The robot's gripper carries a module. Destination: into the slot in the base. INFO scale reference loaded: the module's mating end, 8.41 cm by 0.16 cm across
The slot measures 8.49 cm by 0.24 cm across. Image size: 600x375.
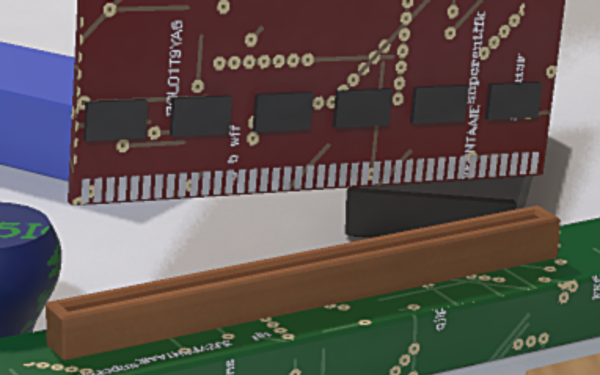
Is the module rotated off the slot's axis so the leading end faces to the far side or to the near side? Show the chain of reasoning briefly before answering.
If it were straight, the module would be seen about 69° from end-on
It's seen about 76° from end-on
Its top leans 76 - 69 = 7° to the far side, so its leading end points to the near side
Final answer: near side
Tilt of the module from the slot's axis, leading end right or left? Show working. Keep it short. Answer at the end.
Leading end at [316, 188]
20 mm back along its center line: [328, 61]
If it were straight, that would be at [320, 64]
The difference has a component of 8.4 px right
At about 6.61 px/mm, that's 8.4 / 6.61 = 1.3 mm
Its top leans asin(1.3 / 20) = 4° that way, so its leading end points left
Final answer: left
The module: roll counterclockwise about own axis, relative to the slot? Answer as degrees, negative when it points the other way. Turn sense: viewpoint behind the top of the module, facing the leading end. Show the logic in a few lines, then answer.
Across its leading end, its midline runs from [81, 204] to [530, 174]
Matched to the slot, that would run from [81, 204] to [530, 174]
So it's rolled about 0°
Final answer: 0
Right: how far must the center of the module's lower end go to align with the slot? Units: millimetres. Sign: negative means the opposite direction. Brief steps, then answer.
Leading end at [316, 188], slot at [313, 257]
Gap along the axis ≈ 11.5 mm
Pushed straight in, it lands at [314, 257]
Its miss has a component of 1.8 px right
Scale that way ≈ 6.35 px/mm
Offset = 1.8 / 6.35 = 0.3 mm
Final answer: -0.3
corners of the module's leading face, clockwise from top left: [79, 202], [527, 173], [532, 176], [83, 205]
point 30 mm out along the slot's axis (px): [317, 74]
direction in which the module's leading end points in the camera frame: [-0.06, 0.93, 0.37]
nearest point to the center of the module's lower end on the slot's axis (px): [314, 189]
